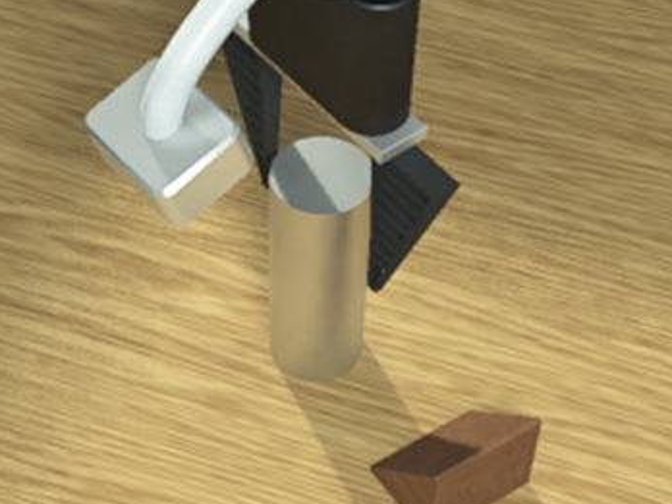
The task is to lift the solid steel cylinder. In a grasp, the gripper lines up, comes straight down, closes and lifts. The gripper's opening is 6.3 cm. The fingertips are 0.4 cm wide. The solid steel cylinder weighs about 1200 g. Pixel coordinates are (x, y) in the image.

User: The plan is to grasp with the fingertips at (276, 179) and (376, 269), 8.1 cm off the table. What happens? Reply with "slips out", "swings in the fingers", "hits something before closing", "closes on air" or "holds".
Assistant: holds
